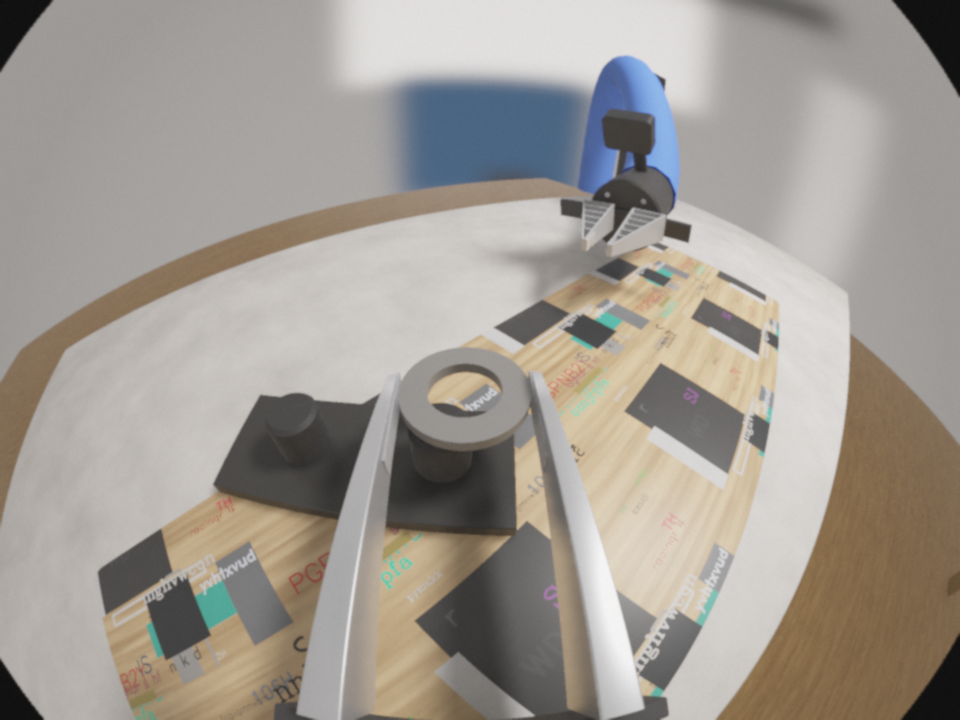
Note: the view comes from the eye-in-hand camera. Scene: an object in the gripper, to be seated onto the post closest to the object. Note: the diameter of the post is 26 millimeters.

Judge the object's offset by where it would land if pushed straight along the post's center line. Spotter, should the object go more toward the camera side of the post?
Yes
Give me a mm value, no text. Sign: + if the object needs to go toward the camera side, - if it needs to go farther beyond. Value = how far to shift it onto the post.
7.4
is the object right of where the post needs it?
yes
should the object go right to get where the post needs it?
no
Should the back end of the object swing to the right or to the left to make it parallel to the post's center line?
Right
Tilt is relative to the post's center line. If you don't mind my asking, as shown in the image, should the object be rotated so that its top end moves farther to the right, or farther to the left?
Its top end should move 2° farther to the right.
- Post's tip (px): (439, 423)
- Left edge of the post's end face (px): (411, 424)
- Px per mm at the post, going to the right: 2.5
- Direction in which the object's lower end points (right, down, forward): [0.01, 0.75, 0.66]
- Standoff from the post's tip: 6.5 mm
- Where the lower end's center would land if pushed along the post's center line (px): (464, 408)
